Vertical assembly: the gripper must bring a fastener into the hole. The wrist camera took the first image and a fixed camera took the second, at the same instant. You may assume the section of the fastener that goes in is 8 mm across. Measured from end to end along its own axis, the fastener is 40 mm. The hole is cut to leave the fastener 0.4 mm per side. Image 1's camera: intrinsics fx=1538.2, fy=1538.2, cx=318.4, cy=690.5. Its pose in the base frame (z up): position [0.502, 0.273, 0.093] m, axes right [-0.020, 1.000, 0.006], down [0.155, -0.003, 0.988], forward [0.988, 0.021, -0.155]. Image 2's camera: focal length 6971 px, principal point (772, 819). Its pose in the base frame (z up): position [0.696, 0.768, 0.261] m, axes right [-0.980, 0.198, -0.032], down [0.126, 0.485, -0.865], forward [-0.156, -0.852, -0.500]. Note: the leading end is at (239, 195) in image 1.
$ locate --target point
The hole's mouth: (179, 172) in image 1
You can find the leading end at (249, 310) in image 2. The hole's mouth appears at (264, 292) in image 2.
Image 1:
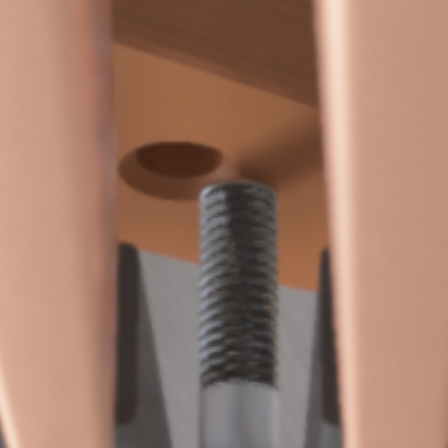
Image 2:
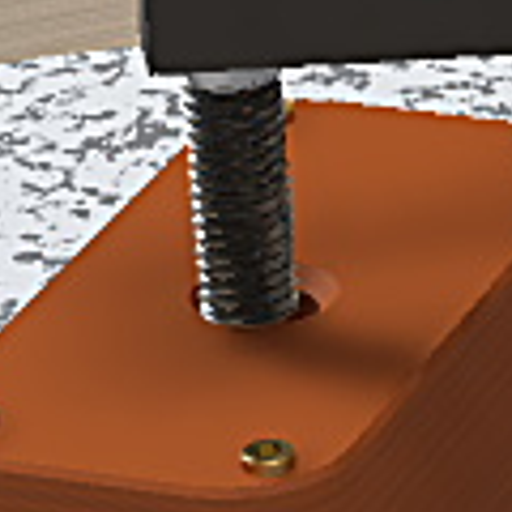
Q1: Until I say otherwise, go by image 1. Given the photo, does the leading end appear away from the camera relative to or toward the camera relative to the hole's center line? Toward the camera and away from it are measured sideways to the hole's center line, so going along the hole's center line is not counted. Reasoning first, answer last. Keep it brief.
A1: Image 1: leading end at (239, 195), hole at (179, 172)
Image 2: leading end at (249, 310), hole at (264, 292)
Let g be the gap along the axis, d the offset away from image 1's camera, and s the offset to the right in image 1
s ≈ 5.9 mm
In image 1 it looks 1.9 mm out along the axis: 0.89 g + 0.46 d - 0.01 s = 1.9
In image 2 it looks -1.3 mm across the axis (right is positive): -1.0 d + 0.05 s = -1.3
Solving: g = 1.4 mm, d = 1.6 mm
Answer: away

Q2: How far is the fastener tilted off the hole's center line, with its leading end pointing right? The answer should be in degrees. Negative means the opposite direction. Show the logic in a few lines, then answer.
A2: Leading end at (239, 195)
20 mm back along its center line: (238, 388)
If it were straight, that would be at (238, 388)
The difference has a component of 0.0 px right
At about 10.3 px/mm, that's 0.0 / 10.3 = 0.0 mm
Its rear end leans asin(0.0 / 20) = 0° that way
Answer: 0
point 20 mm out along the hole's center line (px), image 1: (177, 367)
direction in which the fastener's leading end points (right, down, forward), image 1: [-0.01, -0.99, 0.16]
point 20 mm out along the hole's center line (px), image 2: (247, 63)
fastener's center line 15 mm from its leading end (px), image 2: (236, 137)
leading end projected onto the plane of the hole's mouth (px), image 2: (250, 326)
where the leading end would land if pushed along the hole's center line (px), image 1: (239, 182)
